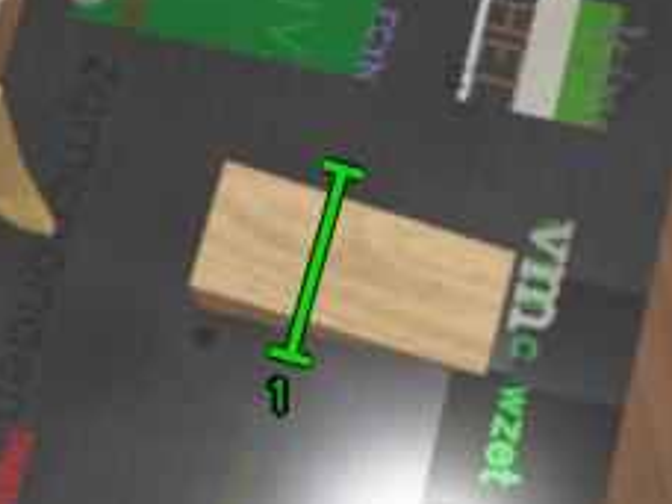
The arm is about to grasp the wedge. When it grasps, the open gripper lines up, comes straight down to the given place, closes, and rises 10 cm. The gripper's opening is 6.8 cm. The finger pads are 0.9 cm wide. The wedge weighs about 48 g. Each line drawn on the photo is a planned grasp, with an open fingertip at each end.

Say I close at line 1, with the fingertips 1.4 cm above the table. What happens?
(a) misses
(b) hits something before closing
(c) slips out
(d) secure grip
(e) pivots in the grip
d
